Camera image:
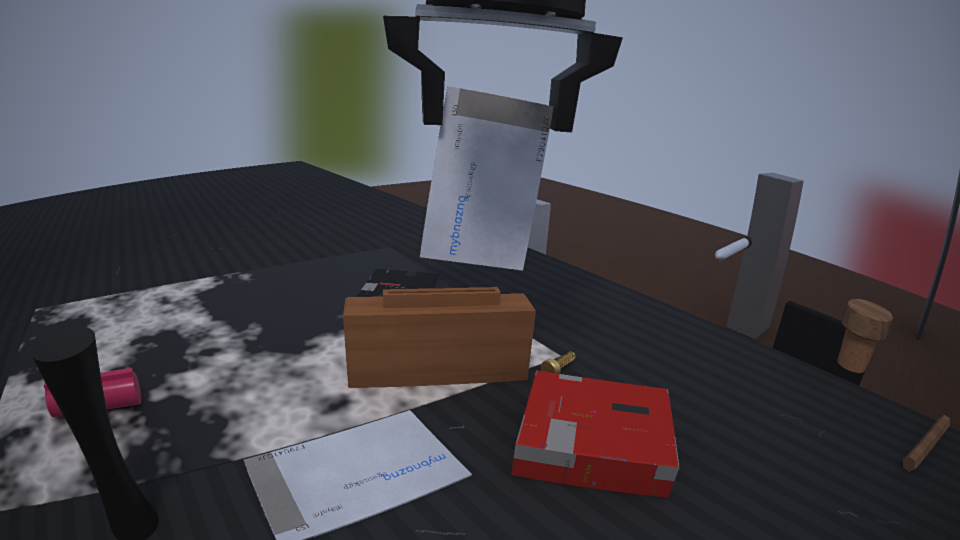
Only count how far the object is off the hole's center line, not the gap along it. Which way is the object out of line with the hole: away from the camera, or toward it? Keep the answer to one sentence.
It is out of line away from the camera.

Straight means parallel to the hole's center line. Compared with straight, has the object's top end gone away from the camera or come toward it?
Away

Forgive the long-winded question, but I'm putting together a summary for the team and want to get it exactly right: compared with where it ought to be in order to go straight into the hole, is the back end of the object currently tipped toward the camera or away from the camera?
Away

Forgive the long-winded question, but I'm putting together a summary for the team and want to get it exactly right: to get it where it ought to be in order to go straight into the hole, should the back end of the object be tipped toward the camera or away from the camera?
Toward

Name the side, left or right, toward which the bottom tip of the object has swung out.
left

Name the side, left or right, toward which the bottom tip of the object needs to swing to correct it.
right

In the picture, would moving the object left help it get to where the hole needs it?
Yes

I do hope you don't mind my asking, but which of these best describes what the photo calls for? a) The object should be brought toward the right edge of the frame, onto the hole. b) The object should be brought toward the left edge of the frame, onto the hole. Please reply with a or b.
b

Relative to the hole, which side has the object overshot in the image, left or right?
Right
